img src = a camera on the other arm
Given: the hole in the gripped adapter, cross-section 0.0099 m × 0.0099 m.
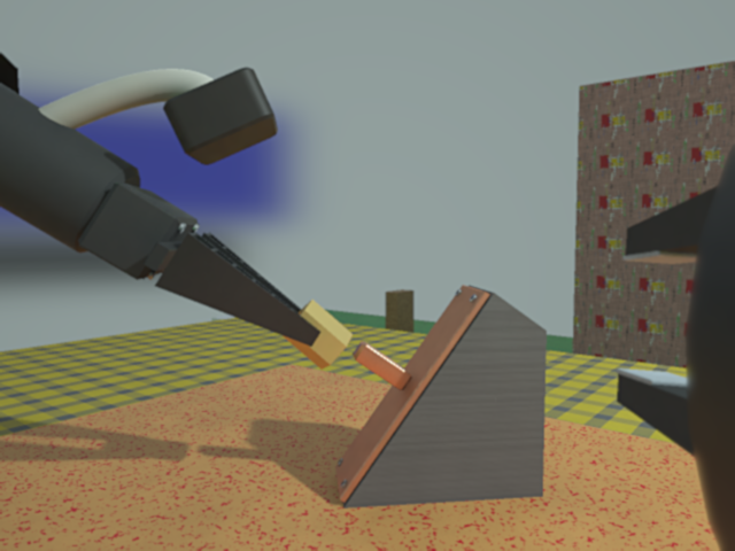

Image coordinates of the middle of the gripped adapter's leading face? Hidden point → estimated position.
(337, 352)
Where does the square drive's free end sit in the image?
(357, 348)
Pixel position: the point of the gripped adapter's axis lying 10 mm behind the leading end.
(322, 339)
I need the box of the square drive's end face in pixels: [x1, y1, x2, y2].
[351, 340, 362, 357]
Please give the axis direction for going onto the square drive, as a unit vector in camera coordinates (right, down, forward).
[0.81, 0.57, 0.14]
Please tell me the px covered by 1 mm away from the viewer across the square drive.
0.4
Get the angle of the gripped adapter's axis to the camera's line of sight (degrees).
80 degrees
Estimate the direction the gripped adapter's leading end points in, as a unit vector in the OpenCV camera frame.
[0.74, 0.66, 0.12]
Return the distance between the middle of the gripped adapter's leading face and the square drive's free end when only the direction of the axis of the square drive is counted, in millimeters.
7.2 mm
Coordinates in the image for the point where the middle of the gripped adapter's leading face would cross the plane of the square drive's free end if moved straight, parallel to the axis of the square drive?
(349, 360)
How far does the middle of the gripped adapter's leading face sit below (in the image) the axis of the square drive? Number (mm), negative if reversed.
6.8
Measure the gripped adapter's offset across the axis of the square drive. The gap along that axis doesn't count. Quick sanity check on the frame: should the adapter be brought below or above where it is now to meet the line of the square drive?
Above
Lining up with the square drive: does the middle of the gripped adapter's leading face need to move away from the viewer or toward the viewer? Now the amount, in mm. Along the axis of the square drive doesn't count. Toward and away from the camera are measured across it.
Hard to tell from this view: somewhere between 6.0 mm toward and 7.0 mm away. I'd look again from closer, or from another side.
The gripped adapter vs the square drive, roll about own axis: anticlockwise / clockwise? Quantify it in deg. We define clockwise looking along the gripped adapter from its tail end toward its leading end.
clockwise, 29 degrees
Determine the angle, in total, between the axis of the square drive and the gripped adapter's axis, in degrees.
7 degrees
